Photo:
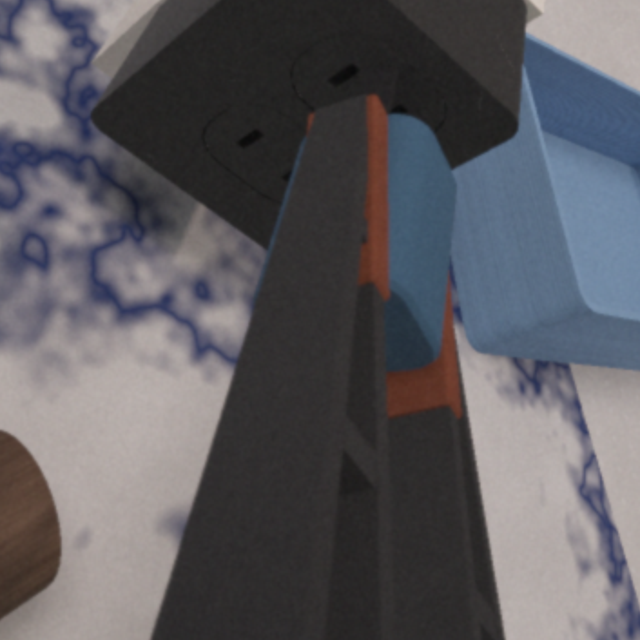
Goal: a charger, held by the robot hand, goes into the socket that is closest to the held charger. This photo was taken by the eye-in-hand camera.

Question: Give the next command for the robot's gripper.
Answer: Turn the charger 23 deg anticlockwise, as seen from its tail end. Move the charger 4.7 mm to the left and 3.5 mm away from the viewer. Then guide it straight in.
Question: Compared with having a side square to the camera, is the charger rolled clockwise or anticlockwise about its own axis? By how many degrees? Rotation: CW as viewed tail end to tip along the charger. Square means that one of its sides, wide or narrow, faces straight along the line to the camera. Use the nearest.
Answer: anticlockwise, 30 deg
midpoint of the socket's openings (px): (367, 95)
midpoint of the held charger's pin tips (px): (394, 95)
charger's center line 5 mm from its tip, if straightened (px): (389, 114)
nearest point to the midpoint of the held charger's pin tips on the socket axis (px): (366, 102)
